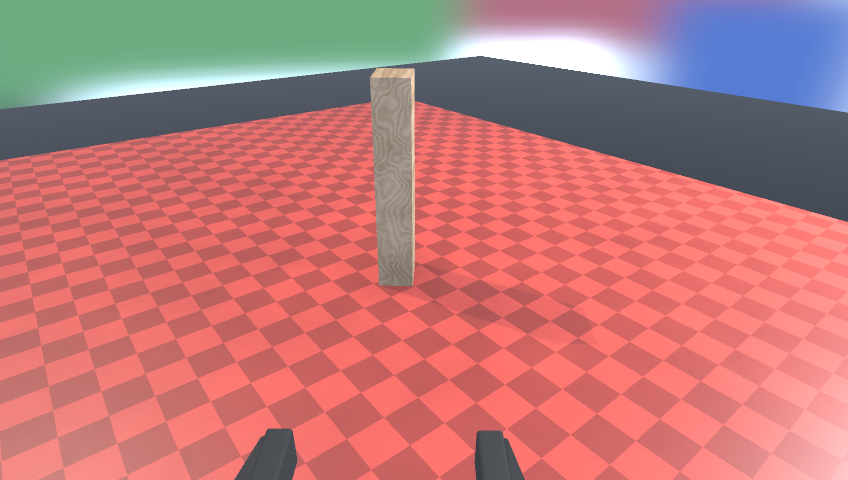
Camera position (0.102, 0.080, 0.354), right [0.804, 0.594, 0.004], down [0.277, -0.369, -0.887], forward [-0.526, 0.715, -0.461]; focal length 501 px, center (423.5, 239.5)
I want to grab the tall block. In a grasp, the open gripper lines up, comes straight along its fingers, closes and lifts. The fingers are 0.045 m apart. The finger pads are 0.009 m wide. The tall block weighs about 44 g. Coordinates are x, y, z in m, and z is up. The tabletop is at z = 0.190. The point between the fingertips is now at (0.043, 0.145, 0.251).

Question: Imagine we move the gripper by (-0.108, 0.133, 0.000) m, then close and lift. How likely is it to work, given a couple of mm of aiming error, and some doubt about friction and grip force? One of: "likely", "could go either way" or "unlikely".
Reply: could go either way

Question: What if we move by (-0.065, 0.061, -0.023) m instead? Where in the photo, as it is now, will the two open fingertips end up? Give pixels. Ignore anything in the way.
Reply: (311, 312) and (416, 313)
